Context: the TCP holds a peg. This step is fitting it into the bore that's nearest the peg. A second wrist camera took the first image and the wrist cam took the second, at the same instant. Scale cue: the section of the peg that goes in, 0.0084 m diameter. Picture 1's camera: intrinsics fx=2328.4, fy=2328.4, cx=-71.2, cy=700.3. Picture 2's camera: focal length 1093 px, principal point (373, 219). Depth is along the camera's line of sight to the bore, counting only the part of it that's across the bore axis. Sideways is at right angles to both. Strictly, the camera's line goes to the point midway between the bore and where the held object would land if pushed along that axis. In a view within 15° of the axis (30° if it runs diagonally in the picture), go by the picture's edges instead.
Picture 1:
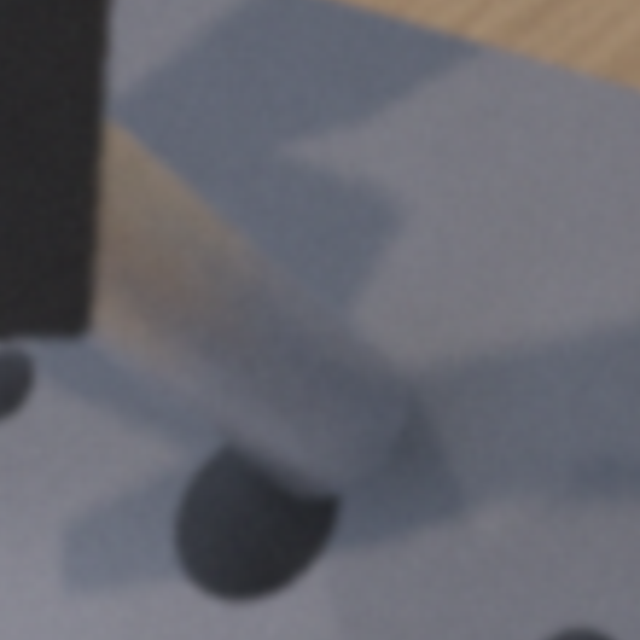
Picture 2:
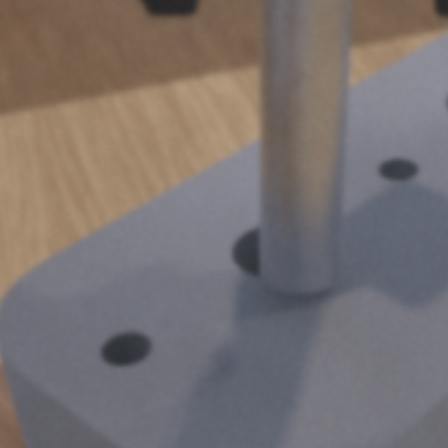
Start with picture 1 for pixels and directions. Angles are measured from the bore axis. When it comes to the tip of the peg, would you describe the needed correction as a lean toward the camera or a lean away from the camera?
Away
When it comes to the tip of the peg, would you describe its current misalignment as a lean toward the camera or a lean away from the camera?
Toward
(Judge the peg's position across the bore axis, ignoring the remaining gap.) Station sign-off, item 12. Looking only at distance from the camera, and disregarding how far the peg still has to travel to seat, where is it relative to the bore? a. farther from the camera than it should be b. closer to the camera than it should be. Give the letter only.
b
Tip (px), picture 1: (335, 422)
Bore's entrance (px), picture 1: (255, 514)
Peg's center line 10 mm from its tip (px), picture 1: (226, 335)
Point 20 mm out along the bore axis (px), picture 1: (49, 357)
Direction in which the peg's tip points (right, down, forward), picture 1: [0.65, 0.34, 0.68]
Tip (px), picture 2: (299, 270)
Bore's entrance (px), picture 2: (277, 249)
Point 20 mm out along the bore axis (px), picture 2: (263, 86)
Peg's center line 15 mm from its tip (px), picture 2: (302, 141)
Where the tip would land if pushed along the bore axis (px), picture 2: (300, 282)
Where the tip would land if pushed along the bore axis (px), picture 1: (348, 434)
